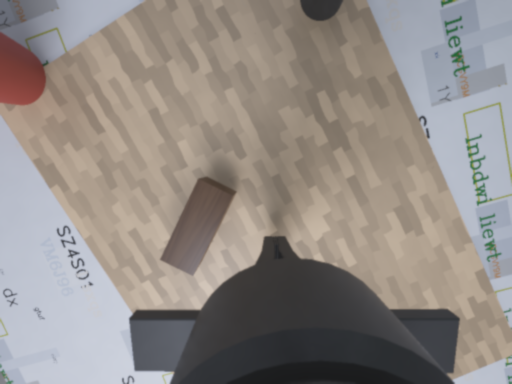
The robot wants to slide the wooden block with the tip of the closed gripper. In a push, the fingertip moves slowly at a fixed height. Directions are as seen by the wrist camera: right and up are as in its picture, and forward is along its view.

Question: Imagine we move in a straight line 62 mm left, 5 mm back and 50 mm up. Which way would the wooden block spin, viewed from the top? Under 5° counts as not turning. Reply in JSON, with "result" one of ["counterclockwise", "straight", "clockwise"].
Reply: {"result": "counterclockwise"}

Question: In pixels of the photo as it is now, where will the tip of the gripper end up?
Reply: (196, 186)

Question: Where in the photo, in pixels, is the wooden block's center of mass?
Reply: (200, 224)

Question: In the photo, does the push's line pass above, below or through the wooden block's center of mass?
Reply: Above it

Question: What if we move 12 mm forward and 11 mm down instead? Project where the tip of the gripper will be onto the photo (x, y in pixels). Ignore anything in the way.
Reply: (273, 256)

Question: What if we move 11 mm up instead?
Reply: (274, 235)
